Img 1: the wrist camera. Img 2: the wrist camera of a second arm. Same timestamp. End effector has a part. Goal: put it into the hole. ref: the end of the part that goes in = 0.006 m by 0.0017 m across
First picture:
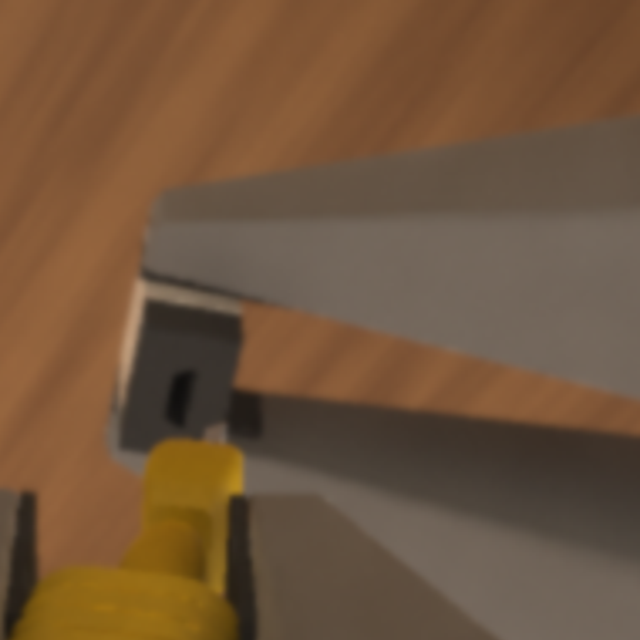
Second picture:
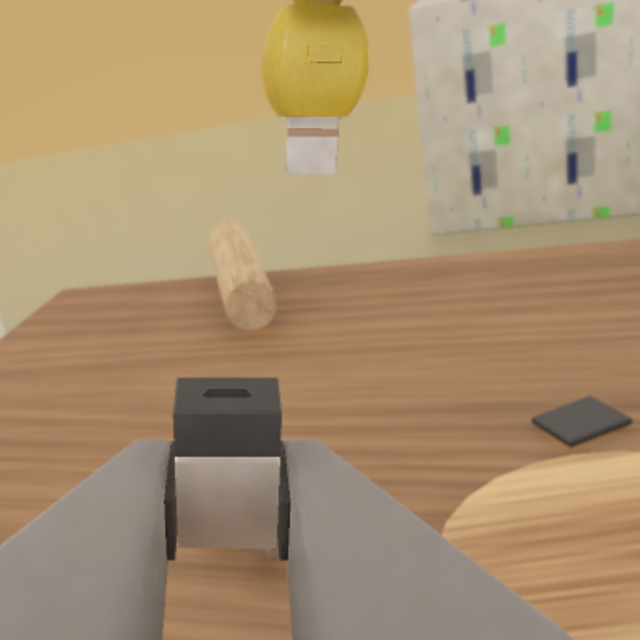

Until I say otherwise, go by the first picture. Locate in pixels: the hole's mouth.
[179, 398]
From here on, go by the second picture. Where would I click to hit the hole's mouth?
[227, 393]
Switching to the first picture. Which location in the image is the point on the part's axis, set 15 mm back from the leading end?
[184, 536]
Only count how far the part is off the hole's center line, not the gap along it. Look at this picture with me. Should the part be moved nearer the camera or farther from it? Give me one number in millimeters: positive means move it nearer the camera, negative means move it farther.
-9 mm
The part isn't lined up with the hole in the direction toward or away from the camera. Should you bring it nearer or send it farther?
Farther
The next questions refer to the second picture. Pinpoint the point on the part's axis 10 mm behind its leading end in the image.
[313, 80]
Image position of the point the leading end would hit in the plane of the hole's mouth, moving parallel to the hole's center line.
[297, 395]
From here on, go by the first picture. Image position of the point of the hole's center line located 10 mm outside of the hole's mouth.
[181, 443]
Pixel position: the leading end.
[215, 453]
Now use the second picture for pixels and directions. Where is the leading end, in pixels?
[309, 173]
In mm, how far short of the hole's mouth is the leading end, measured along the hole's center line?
30 mm
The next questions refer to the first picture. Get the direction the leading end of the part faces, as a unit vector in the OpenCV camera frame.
[0.23, -0.46, 0.86]
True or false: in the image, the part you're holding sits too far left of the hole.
False
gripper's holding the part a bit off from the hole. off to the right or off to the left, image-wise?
to the right
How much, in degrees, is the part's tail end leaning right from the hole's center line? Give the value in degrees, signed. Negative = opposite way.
-11
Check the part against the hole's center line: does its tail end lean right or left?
Left
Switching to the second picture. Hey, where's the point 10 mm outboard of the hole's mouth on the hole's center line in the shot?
[227, 325]
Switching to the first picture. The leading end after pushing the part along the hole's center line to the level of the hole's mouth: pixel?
[205, 312]
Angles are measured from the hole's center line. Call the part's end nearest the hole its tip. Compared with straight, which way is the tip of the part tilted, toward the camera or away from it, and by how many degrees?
Away from the camera, 3°
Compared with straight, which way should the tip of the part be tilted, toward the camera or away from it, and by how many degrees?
Toward the camera, 3°
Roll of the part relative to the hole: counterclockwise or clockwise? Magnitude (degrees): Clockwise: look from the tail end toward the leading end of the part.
10° counterclockwise
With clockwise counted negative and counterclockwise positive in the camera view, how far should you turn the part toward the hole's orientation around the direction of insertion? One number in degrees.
-10°
